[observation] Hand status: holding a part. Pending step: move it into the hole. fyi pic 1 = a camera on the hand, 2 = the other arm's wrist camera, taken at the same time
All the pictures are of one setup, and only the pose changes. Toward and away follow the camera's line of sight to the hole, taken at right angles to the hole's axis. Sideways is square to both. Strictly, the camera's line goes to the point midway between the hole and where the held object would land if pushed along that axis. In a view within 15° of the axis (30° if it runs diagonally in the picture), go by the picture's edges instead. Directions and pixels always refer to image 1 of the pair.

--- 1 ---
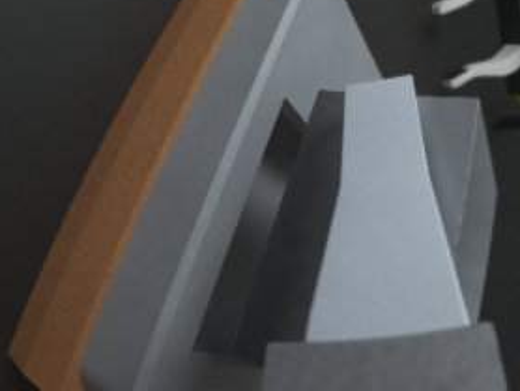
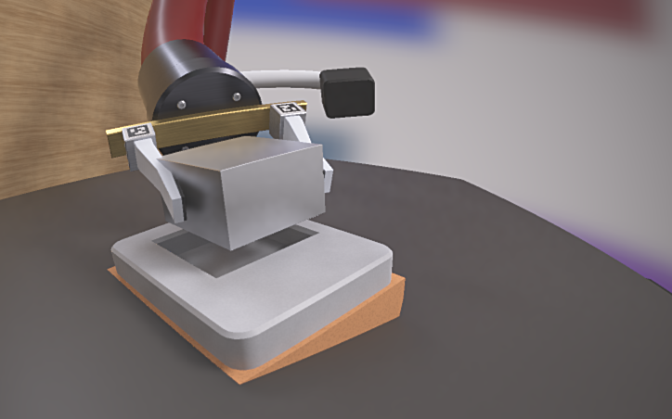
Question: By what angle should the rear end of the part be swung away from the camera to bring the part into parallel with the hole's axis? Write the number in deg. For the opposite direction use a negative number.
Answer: 0.0
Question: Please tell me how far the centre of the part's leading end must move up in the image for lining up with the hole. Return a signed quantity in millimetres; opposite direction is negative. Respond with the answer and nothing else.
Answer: -4
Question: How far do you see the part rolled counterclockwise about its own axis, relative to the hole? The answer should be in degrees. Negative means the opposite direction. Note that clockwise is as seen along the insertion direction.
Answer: 0.3
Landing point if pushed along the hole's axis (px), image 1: (292, 242)

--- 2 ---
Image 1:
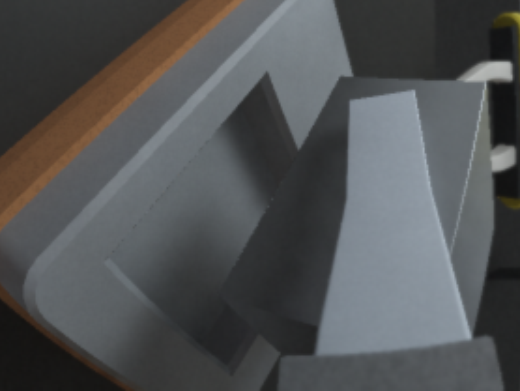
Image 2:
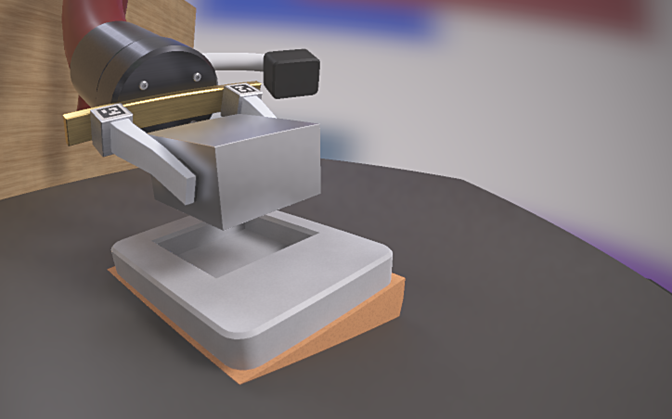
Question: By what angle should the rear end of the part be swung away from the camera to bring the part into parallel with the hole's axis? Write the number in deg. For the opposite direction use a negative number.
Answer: -1.3
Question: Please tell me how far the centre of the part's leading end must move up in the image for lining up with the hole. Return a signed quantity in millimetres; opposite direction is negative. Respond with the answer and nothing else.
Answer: -5
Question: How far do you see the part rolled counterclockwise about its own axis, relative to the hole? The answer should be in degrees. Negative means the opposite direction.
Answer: 1.5
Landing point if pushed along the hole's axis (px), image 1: (250, 221)

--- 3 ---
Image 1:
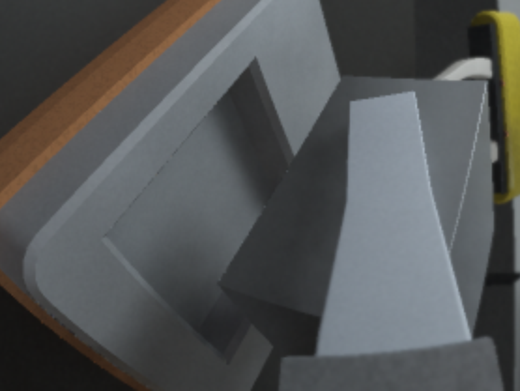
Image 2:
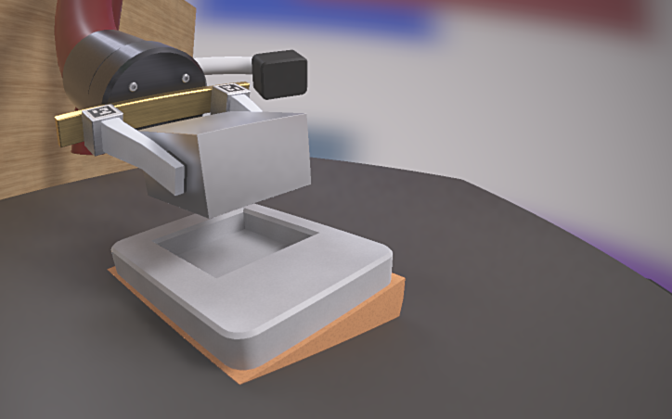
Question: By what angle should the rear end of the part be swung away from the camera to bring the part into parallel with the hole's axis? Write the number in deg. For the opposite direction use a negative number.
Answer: 0.0
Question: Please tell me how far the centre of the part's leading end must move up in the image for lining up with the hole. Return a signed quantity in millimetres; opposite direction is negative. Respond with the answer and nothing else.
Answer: 0
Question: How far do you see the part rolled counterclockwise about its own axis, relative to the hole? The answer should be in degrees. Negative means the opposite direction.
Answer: 0.0
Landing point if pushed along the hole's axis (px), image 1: (237, 221)

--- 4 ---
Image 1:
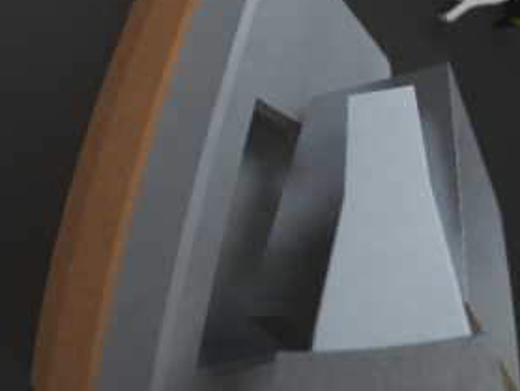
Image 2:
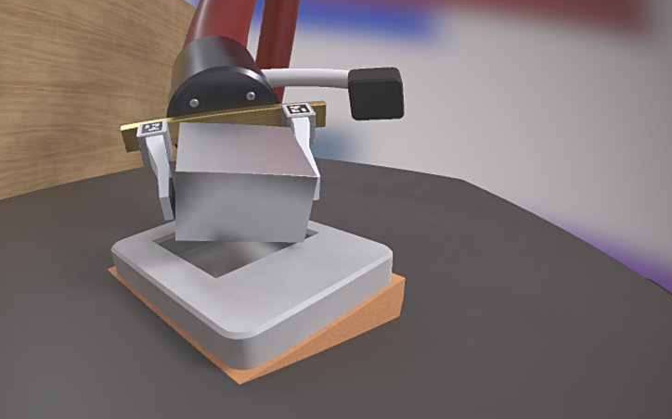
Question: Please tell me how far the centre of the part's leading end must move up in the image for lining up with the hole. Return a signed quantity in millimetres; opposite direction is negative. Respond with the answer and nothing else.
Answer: 1
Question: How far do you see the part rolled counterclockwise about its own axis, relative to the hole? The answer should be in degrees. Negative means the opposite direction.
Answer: -31.7
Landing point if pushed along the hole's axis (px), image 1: (286, 250)
